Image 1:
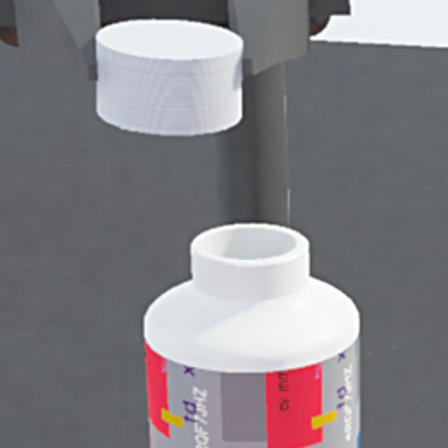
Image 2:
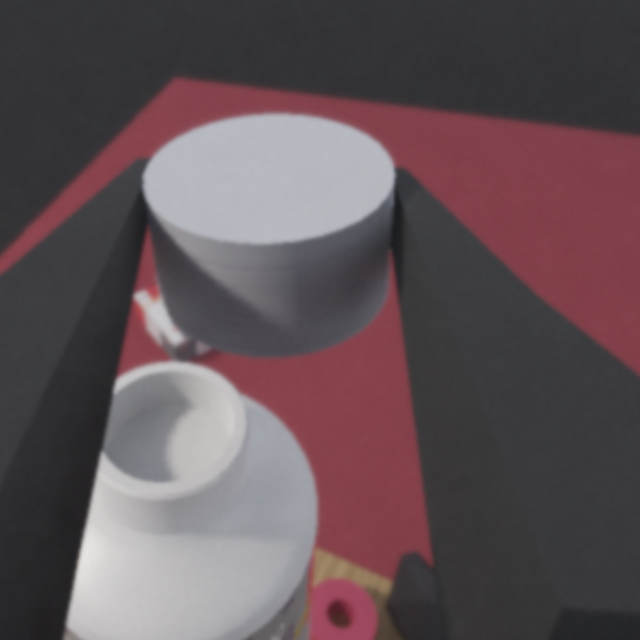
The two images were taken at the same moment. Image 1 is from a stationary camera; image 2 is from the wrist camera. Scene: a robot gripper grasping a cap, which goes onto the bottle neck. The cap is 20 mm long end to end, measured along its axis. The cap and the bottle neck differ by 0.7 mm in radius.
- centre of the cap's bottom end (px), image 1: [169, 113]
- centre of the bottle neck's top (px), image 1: [249, 243]
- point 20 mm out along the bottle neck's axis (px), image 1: [247, 172]
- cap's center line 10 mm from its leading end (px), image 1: [170, 76]
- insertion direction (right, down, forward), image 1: [-0.05, 0.91, 0.42]
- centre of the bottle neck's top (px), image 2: [166, 422]
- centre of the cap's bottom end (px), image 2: [272, 276]
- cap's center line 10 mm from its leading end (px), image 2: [269, 224]
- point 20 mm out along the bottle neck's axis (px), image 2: [159, 344]
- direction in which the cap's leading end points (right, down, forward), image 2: [0.07, 0.87, 0.48]
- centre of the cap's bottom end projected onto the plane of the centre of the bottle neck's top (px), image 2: [270, 429]
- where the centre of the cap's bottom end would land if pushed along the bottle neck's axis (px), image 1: [176, 245]

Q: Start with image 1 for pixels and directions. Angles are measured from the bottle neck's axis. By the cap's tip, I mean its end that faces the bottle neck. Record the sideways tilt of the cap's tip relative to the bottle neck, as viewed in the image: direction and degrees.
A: Left, 3°

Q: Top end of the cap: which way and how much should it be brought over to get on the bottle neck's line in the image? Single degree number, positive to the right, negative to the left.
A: -3°

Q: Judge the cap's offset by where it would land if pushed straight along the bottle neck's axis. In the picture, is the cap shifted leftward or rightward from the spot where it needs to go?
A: It's shifted leftward.

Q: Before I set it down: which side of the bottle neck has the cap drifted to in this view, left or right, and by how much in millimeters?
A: Left, 19.5 millimeters

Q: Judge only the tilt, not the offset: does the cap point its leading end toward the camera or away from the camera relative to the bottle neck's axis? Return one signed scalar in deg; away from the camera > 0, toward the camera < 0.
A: 1
